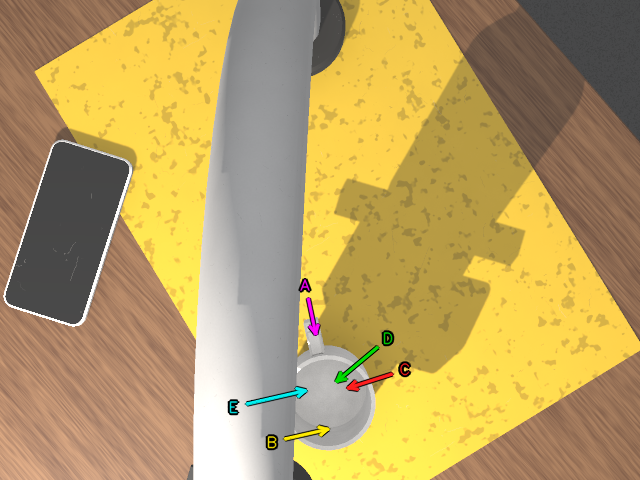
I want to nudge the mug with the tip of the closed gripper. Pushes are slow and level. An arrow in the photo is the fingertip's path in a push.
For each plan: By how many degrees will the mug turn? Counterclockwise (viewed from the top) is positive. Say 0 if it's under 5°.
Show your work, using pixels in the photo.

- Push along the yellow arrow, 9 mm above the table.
Center of mass: (326, 387)
Path: (285, 438) to (327, 429)
Looking along the push, its line passes 41 mm right of the center of mass.
Pushing on the right turns it counterclockwise.
Answer: 26
